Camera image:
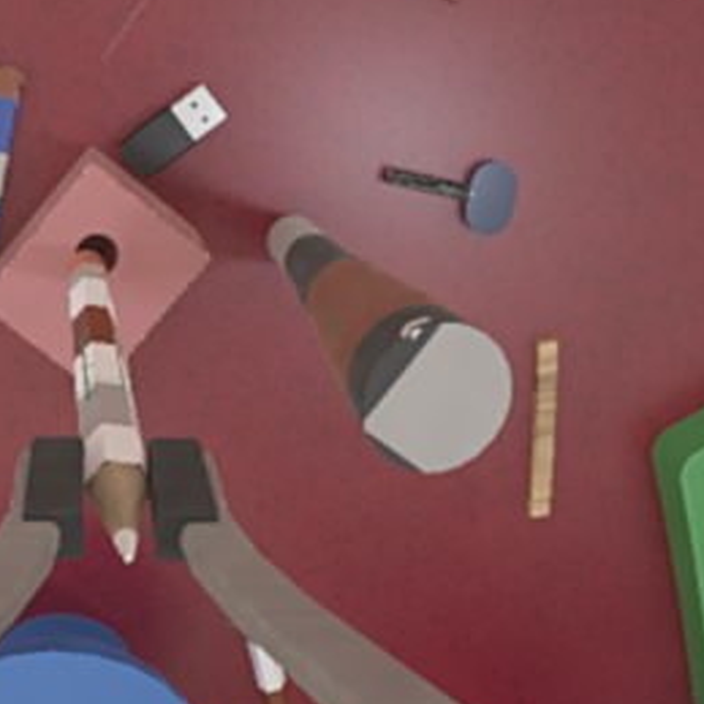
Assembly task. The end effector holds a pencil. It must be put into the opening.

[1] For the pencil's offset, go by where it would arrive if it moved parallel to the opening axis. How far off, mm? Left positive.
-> 2.8 mm
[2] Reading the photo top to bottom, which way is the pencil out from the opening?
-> Toward the bottom
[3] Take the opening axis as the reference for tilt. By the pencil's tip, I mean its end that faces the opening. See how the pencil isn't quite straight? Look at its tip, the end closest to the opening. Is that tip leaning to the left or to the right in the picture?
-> Left
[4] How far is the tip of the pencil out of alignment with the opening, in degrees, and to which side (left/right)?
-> 2 degrees, left
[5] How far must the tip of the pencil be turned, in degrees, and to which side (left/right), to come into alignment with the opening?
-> 2 degrees, right
